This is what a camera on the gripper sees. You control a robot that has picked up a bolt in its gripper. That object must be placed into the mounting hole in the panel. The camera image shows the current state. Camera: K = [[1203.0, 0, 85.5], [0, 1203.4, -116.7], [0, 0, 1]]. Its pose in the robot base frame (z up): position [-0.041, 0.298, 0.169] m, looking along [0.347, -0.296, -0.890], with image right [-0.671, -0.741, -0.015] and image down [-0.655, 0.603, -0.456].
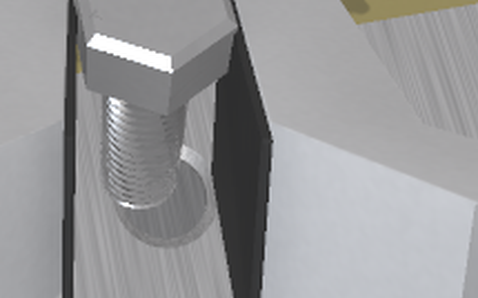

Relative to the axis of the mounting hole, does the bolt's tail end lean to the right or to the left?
right
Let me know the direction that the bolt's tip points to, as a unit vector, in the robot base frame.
[-0.18, 0.20, -0.96]
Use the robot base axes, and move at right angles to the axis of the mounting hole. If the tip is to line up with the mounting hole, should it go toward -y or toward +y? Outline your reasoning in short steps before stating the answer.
Move to the right ≈ 3.4 mm, along [-0.67, -0.74, 0.00]
Move toward the bottom of the picture ≈ -1.4 mm, along [-0.74, 0.67, 0.00]
y: 3.4 × -0.74 + -1.4 × 0.67 = -3.5 mm
=> -y
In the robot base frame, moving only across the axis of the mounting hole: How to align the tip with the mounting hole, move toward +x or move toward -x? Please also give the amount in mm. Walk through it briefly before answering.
Move to the right ≈ 3.4 mm, along [-0.67, -0.74, 0.00]
Move toward the bottom of the picture ≈ -1.4 mm, along [-0.74, 0.67, 0.00]
x: 3.4 × -0.67 + -1.4 × -0.74 = -1.2 mm
=> -x, 1.2 mm
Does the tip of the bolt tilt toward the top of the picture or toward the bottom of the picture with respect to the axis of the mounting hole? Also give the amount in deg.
down, 16°
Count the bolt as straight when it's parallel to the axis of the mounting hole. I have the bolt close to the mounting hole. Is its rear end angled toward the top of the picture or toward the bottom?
Top
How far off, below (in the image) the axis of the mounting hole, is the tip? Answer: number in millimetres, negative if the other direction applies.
1.4
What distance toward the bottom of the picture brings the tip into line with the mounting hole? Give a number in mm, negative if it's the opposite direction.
-1.4
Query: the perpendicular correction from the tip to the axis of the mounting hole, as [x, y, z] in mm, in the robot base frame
[-1.3, -3.5, 0.0]
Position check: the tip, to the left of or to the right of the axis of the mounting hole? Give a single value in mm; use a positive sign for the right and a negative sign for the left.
-3.4
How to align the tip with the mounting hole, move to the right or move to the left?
right
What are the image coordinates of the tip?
[138, 175]
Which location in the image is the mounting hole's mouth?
[166, 194]
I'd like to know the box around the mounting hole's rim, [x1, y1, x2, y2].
[124, 152, 207, 236]
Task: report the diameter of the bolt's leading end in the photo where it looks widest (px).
77 px
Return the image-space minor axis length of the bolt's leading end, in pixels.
68 px
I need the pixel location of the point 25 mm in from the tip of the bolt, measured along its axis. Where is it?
[151, 27]
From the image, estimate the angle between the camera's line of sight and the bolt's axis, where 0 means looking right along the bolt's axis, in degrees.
30°
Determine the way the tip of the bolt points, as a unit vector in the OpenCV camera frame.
[-0.01, 0.68, 0.73]
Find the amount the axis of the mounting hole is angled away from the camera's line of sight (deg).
13°
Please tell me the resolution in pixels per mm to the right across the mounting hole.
9.0
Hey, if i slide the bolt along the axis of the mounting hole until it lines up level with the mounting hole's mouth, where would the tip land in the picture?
[135, 206]
